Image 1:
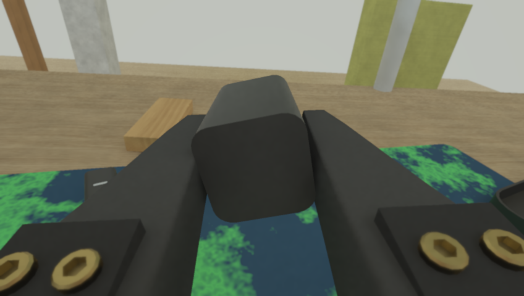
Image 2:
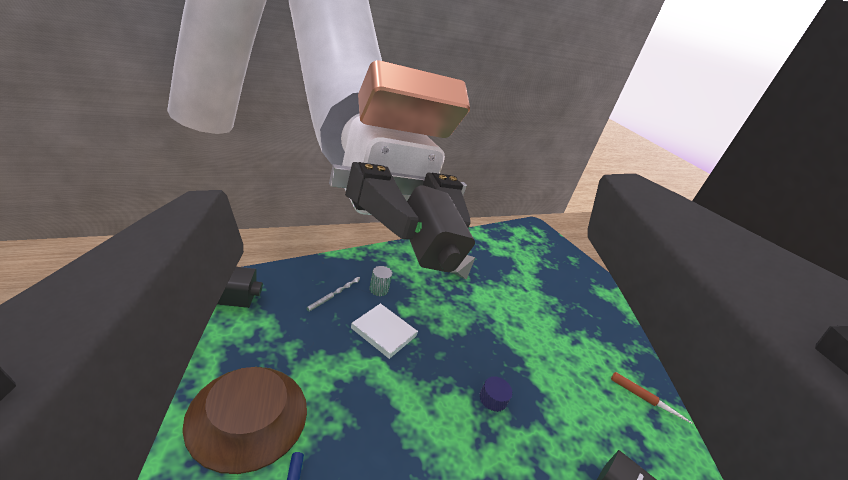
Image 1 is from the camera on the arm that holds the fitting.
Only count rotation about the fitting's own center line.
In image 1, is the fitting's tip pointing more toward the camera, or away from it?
away

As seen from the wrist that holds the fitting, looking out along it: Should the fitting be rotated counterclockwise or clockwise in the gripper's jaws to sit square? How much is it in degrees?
clockwise, 9.7°

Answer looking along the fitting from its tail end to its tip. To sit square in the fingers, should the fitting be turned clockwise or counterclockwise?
clockwise
